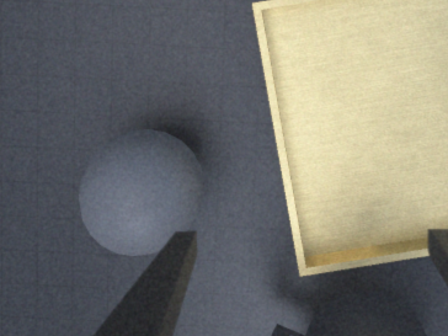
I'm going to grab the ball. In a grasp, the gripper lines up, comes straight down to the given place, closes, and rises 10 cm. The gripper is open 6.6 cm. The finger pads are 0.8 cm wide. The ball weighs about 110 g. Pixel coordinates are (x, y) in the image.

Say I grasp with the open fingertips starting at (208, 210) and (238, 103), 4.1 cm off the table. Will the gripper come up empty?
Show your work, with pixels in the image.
Way in: clear.
Between the pads: nothing. They close 0.3 cm to the side of it.
Answer: Yes
